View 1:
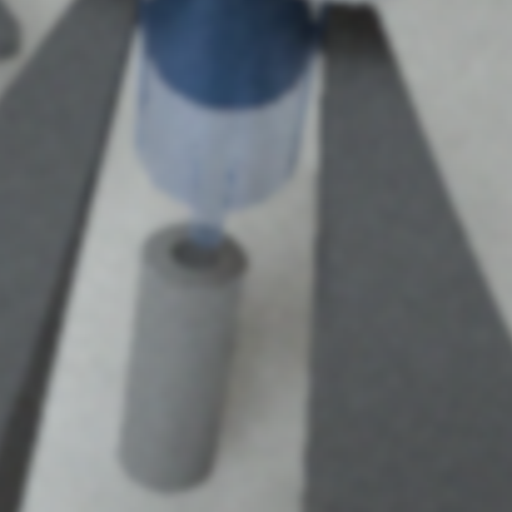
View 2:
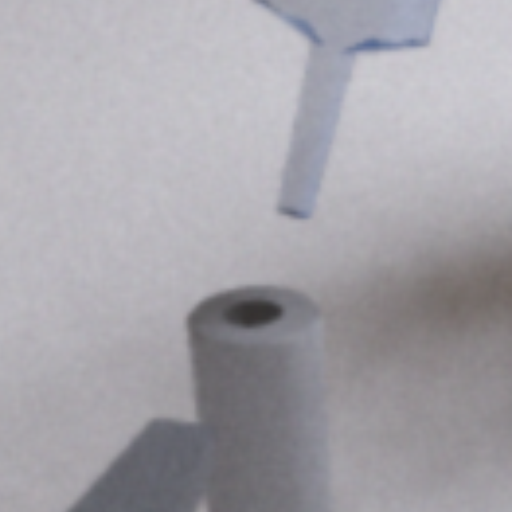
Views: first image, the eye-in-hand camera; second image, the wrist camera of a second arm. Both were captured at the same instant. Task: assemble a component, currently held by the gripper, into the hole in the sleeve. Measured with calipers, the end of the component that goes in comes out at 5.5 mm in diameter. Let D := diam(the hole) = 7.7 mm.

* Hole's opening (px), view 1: (195, 254)
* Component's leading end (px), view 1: (206, 233)
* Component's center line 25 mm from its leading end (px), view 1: (218, 134)
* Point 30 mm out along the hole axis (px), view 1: (218, 88)
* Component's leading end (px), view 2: (293, 213)
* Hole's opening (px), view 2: (253, 313)
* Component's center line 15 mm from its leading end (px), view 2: (322, 93)
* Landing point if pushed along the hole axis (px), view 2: (298, 290)
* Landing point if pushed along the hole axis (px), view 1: (198, 289)
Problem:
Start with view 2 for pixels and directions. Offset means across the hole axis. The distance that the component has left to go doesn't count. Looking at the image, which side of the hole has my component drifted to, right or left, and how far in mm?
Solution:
Right, 5.9 mm
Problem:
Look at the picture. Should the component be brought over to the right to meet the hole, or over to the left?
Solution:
left
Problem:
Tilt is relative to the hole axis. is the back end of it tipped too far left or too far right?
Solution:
right
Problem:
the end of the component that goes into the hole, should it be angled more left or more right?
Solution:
right
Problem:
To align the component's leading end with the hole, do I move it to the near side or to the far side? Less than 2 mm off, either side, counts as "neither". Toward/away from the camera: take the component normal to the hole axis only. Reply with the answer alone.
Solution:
Near side
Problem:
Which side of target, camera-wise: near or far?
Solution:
Far.
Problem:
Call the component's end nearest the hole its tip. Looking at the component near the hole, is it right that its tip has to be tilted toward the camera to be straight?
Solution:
No
